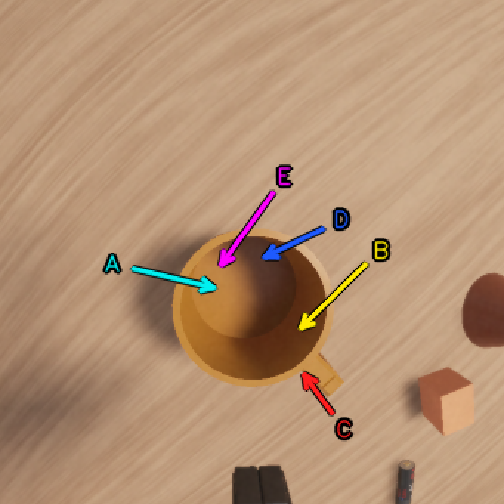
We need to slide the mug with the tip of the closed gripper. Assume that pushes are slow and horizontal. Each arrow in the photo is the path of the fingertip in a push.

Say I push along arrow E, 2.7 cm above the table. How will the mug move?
It slides, and turns counterclockwise by about 30° (seen from above).
